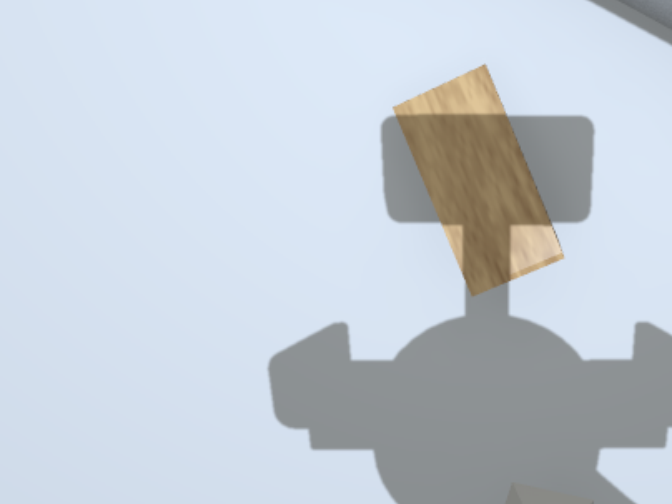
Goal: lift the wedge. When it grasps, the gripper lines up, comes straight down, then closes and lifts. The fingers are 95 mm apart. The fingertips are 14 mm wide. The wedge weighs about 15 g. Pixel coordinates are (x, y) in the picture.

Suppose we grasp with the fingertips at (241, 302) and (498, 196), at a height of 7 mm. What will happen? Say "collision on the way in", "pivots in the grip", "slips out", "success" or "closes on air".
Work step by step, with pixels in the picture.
Way in: a finger hits the wedge at (513, 213).
Answer: collision on the way in
